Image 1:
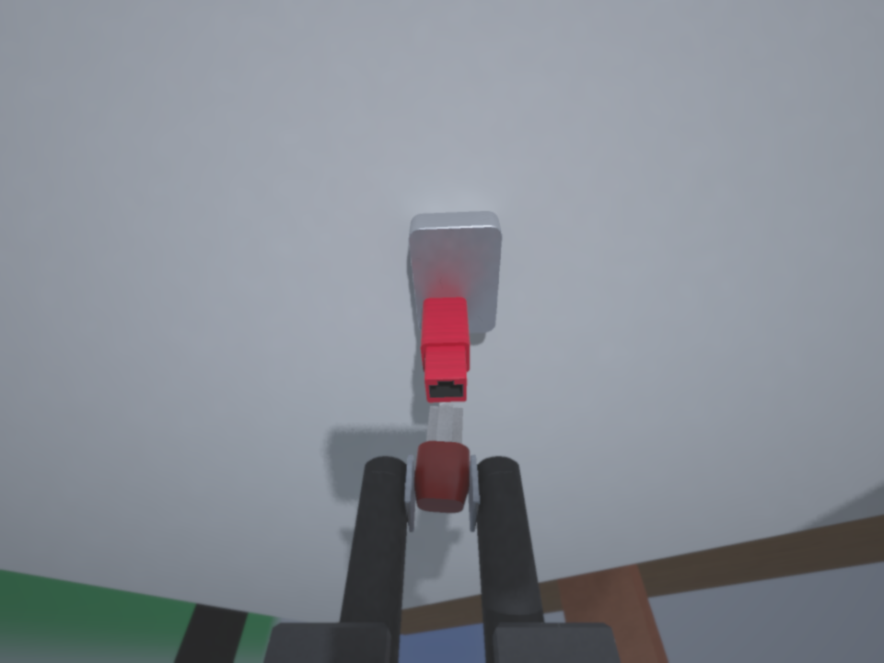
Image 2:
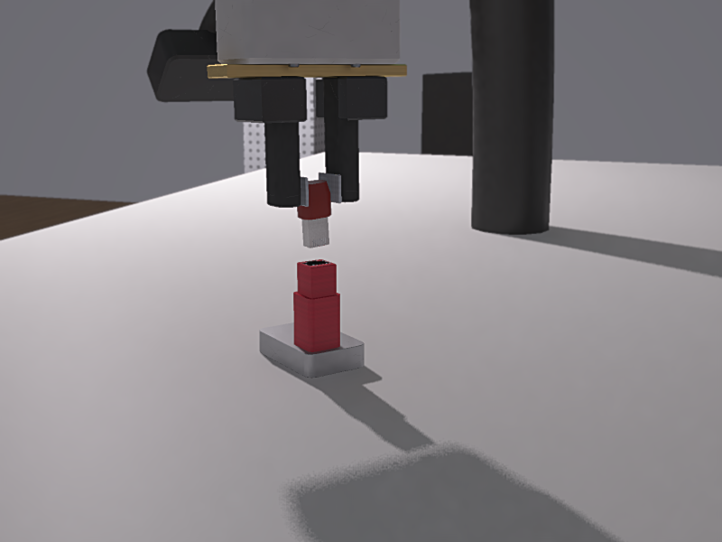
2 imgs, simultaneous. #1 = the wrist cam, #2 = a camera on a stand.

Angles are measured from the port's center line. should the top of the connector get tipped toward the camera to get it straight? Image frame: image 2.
no

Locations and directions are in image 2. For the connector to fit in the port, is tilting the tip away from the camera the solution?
No

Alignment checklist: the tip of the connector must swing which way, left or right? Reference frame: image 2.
left

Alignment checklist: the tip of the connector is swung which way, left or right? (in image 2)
right

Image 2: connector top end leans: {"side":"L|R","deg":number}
{"side":"L","deg":3}
